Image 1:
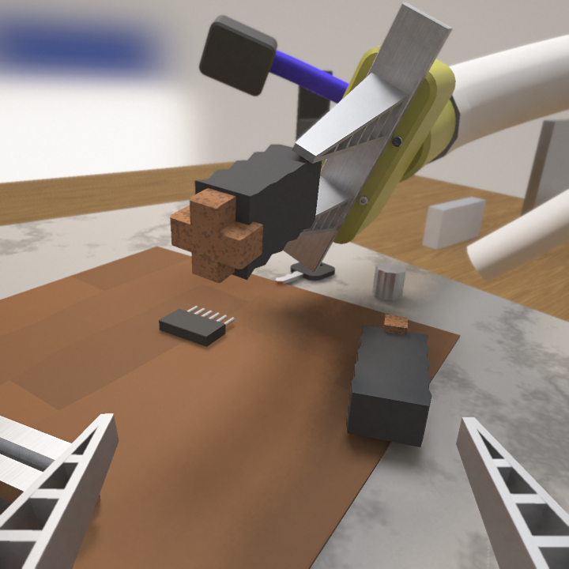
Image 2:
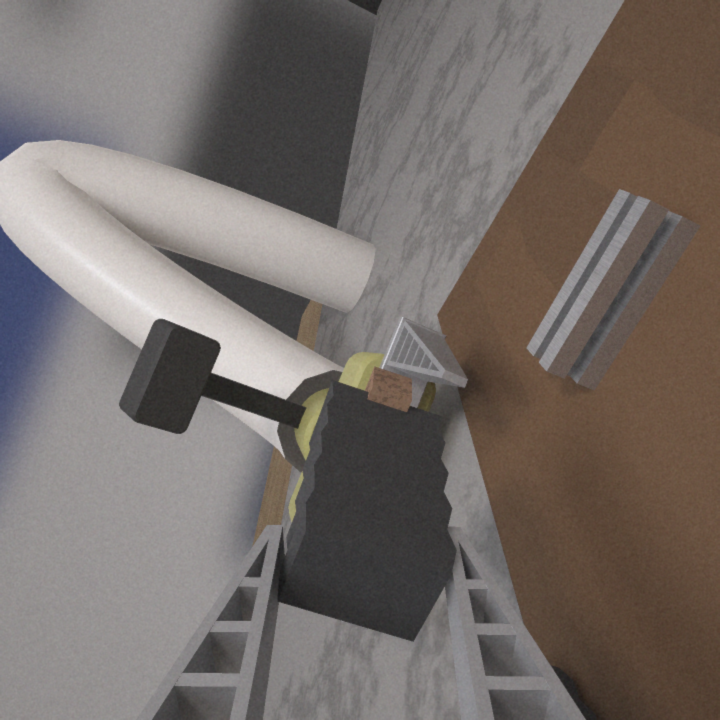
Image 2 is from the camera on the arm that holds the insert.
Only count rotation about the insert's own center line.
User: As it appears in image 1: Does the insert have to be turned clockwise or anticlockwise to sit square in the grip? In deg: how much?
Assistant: 18.8° clockwise
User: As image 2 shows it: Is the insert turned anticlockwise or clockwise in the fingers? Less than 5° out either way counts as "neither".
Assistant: clockwise
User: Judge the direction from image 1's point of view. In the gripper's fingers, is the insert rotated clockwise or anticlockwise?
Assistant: anticlockwise
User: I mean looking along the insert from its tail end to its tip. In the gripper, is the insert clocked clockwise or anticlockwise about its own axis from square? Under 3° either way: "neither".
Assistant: clockwise
